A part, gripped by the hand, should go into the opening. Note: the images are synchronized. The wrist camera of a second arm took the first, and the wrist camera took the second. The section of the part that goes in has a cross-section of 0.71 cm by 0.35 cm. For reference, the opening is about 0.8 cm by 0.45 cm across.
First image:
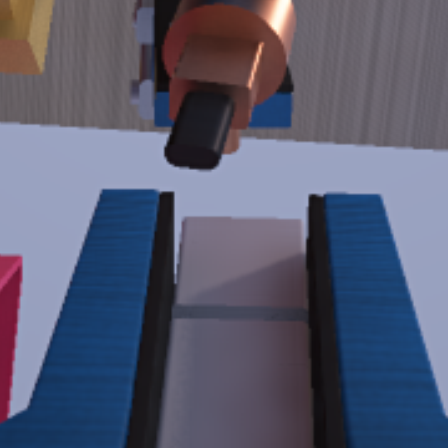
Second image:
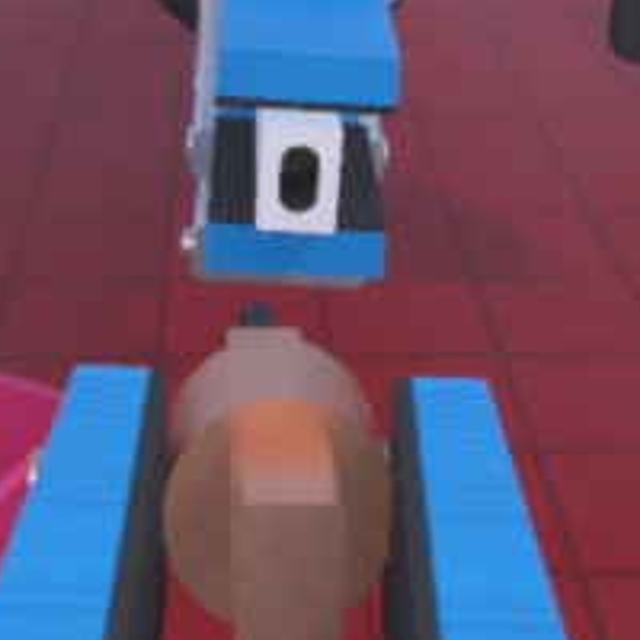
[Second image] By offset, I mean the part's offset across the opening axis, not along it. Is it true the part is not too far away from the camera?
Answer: No
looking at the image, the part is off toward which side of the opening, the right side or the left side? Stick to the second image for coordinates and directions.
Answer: the left side
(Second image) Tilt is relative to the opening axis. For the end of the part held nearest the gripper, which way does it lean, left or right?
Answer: right
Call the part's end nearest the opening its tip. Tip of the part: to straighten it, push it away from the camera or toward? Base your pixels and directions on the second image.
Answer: Toward
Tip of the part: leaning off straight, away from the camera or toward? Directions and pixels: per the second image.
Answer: Away
